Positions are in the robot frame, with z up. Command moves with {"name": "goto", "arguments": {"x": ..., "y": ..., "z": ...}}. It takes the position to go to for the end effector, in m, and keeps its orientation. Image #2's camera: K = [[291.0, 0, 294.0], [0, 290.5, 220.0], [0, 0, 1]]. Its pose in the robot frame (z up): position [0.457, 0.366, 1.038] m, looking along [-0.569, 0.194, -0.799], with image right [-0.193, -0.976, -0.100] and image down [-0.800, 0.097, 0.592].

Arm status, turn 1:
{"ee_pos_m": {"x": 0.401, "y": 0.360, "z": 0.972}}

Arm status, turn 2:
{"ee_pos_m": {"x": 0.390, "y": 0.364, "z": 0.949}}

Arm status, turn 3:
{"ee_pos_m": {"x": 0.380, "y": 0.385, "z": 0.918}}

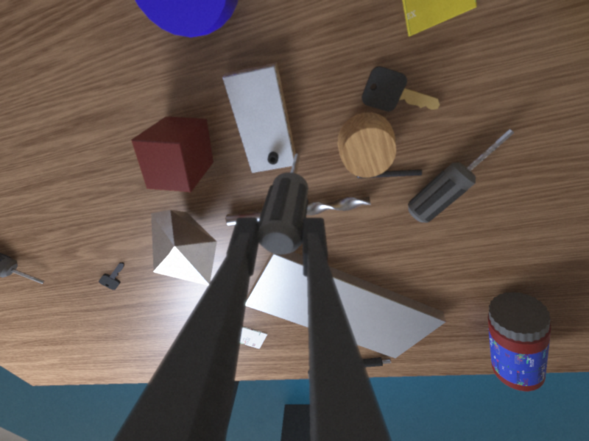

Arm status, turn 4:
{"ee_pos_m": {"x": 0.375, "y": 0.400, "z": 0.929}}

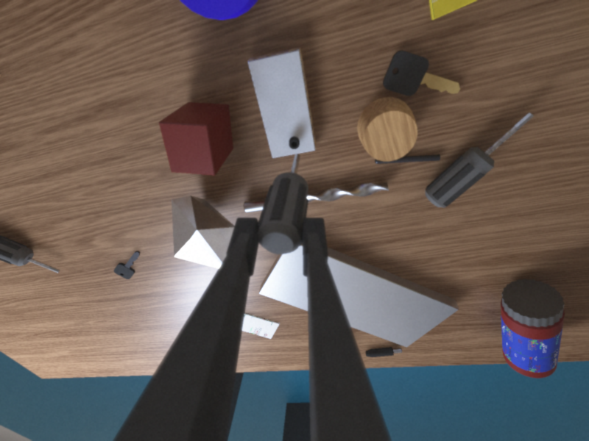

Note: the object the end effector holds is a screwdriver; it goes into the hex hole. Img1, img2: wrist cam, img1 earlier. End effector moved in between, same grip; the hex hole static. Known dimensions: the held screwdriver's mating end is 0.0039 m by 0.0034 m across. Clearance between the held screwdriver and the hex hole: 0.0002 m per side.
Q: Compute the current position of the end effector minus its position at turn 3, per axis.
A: {"x": -0.005, "y": 0.015, "z": 0.011}
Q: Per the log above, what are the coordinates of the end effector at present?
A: {"x": 0.375, "y": 0.400, "z": 0.929}
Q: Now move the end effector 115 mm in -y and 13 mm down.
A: {"name": "goto", "arguments": {"x": 0.375, "y": 0.285, "z": 0.916}}
